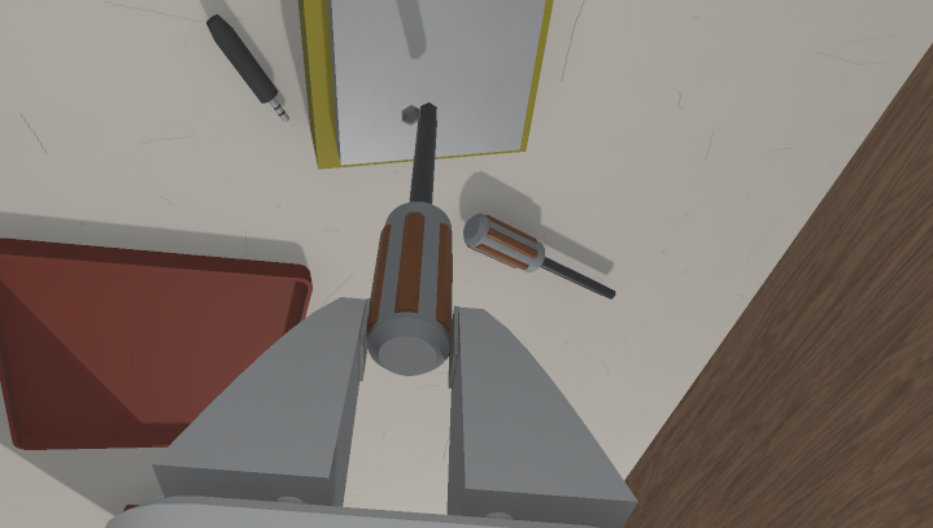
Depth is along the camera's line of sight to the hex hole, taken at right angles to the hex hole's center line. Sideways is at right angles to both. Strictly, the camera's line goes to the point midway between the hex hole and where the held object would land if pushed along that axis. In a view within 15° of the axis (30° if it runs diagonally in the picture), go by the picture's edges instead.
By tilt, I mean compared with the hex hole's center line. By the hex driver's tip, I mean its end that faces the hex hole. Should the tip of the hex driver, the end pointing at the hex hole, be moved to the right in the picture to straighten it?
No

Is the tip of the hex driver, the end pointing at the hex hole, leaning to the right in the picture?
Yes

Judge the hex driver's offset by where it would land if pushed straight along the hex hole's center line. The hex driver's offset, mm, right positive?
7.1 mm

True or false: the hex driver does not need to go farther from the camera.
False

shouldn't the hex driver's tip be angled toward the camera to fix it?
yes

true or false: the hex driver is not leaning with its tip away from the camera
false
